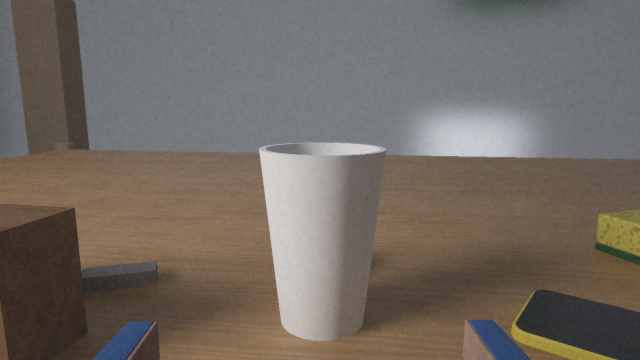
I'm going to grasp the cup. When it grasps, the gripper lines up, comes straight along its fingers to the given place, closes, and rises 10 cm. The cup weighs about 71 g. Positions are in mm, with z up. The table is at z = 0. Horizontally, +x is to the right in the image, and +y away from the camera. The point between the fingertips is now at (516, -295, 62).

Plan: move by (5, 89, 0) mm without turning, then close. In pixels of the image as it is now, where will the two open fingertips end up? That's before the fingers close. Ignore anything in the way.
(233, 245) and (415, 244)

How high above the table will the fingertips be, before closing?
62 mm

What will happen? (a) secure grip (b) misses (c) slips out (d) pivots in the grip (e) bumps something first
b

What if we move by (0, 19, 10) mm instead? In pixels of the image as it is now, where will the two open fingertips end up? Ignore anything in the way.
(177, 282) and (447, 280)
